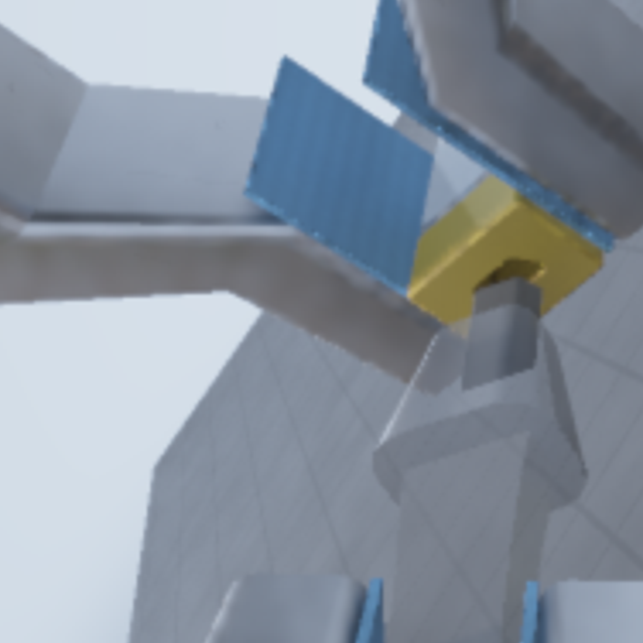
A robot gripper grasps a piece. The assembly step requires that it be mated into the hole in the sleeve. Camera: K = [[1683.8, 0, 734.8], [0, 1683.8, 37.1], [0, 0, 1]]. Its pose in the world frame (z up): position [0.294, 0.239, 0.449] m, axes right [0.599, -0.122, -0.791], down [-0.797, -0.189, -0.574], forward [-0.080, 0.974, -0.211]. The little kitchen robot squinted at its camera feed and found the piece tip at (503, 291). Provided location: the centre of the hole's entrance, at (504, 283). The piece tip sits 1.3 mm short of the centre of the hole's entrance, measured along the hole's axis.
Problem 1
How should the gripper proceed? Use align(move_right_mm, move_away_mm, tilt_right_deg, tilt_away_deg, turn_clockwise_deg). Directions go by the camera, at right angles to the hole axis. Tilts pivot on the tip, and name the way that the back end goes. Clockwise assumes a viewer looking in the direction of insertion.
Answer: align(0.0, 0.0, 0, 0, -22)
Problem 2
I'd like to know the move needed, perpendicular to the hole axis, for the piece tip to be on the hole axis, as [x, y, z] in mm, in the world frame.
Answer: [0.0, 0.0, -0.1]
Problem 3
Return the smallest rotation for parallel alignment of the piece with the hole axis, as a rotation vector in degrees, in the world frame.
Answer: [0, 0, 0]
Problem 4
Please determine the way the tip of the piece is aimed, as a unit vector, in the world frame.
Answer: [0.34, 0.93, 0.16]
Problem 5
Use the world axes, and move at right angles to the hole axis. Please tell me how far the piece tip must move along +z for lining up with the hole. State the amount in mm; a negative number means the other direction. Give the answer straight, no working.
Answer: -0.1
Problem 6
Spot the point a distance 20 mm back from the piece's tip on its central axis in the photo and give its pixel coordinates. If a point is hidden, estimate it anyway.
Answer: (482, 452)
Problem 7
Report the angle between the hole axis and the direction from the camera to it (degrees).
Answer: 41
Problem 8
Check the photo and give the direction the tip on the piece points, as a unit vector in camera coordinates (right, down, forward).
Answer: [-0.03, -0.54, 0.84]
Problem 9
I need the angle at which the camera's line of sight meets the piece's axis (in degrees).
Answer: 41
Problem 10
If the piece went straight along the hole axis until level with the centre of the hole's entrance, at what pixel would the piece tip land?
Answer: (504, 282)
